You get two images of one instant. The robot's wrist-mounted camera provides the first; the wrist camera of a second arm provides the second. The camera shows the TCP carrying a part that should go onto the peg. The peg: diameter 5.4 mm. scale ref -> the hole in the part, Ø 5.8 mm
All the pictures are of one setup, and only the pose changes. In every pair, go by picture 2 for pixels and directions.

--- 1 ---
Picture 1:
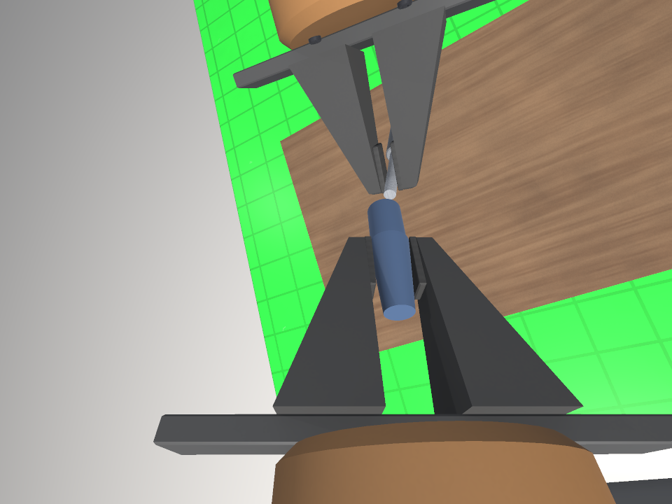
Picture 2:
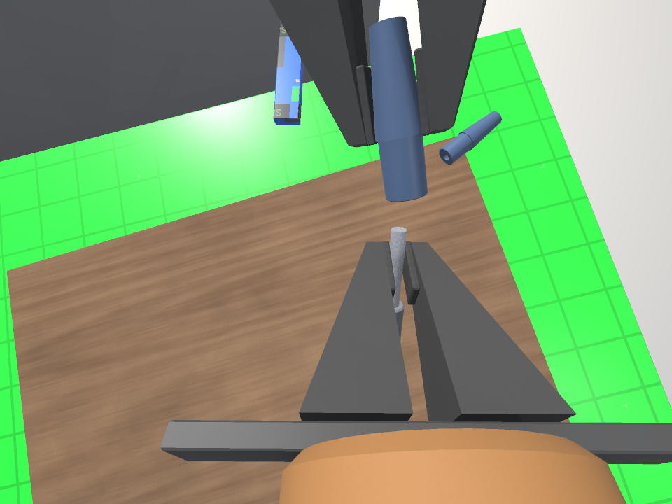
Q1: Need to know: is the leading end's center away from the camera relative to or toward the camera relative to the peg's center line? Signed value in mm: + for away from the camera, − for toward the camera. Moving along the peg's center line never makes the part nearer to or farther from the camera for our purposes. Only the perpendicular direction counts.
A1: -1.5
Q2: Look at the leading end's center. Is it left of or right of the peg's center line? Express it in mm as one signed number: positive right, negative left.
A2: 1.3
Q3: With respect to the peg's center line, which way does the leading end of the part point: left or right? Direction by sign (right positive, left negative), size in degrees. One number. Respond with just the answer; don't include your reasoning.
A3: 11.6
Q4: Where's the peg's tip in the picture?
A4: (399, 229)
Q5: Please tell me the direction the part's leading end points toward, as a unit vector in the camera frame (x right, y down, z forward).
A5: [0.19, 0.91, 0.37]
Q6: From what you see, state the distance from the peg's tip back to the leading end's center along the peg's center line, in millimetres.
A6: 12.3 mm

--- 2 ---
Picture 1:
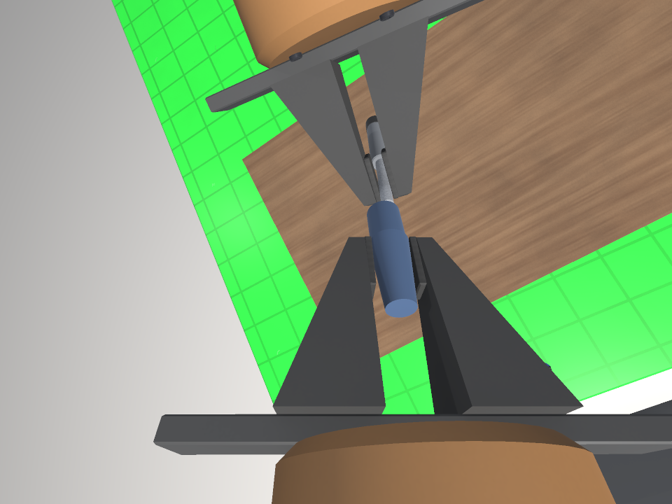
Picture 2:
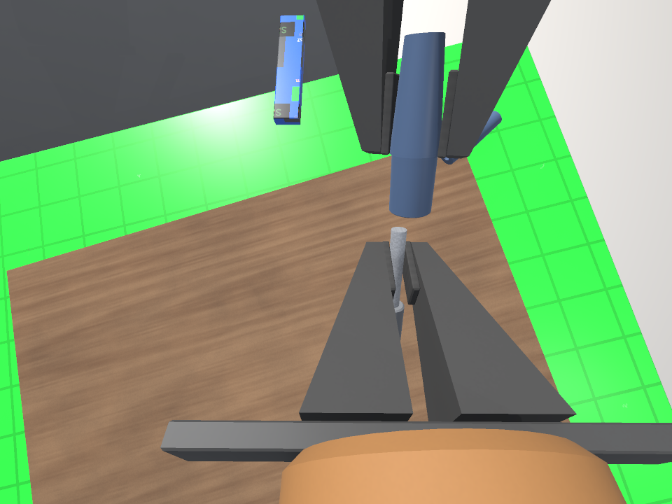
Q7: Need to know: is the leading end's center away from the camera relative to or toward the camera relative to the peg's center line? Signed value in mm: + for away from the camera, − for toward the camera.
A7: -2.3
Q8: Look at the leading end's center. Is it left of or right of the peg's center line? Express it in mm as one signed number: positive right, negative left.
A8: 2.8
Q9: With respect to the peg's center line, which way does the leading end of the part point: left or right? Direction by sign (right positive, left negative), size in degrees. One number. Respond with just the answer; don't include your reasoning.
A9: 1.2
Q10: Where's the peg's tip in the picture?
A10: (399, 229)
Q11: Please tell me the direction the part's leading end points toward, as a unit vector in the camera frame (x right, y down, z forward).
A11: [0.04, 0.87, 0.50]
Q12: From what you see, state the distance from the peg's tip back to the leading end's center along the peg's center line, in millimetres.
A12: 7.9 mm

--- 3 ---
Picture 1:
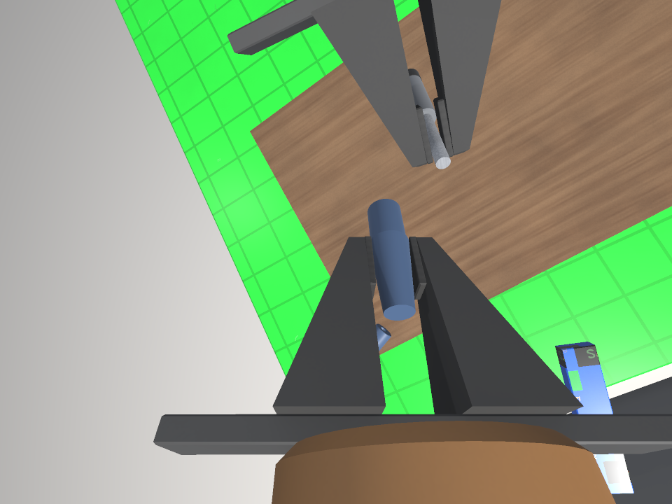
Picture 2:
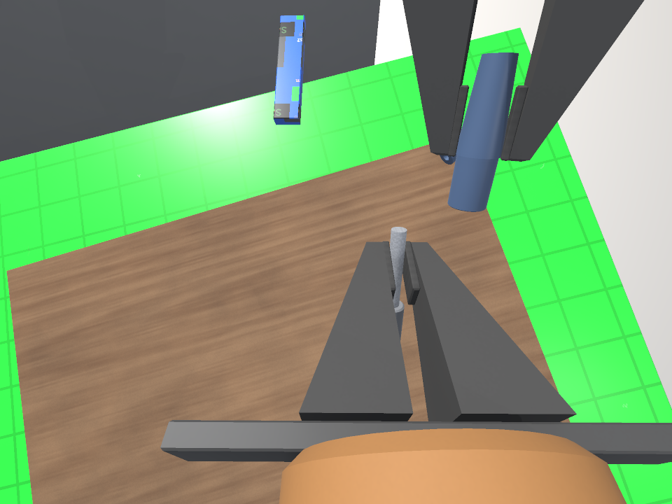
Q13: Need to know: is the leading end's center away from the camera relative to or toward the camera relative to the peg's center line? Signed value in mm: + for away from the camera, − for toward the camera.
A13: 17.8
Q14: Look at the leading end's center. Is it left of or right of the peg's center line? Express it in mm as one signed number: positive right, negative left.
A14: 21.6
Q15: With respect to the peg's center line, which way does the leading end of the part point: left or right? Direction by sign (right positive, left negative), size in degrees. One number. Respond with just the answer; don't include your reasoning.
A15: -1.4
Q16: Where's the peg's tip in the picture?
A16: (399, 229)
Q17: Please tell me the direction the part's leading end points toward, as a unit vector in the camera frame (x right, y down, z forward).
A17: [-0.01, 0.88, 0.48]
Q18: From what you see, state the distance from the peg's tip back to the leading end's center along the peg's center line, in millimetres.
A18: 5.4 mm

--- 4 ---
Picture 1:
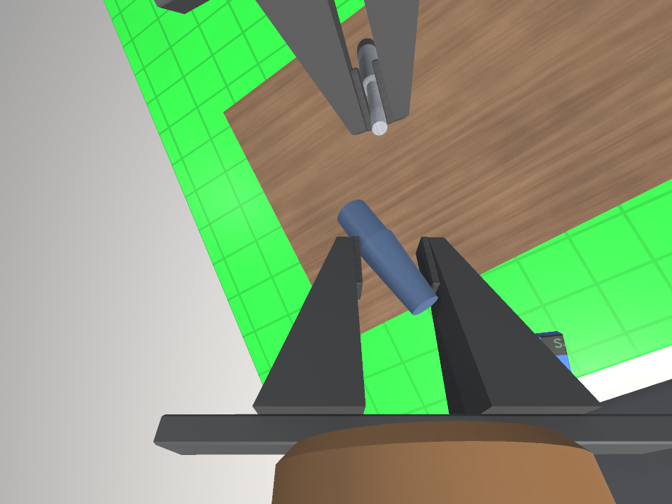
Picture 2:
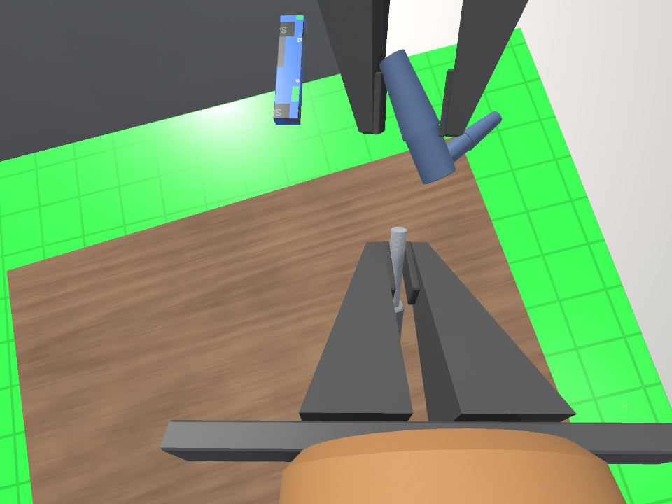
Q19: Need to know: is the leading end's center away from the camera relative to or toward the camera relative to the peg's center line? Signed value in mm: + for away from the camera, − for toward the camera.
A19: 27.5
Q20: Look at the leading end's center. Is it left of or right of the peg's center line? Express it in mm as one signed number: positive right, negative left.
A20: 12.0
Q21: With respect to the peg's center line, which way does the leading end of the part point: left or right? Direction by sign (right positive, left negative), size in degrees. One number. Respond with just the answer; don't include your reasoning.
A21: 28.3
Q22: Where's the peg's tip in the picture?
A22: (399, 229)
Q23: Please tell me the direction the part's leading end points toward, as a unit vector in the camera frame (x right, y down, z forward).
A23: [0.44, 0.88, 0.20]
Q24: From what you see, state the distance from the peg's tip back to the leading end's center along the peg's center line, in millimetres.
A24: 13.0 mm
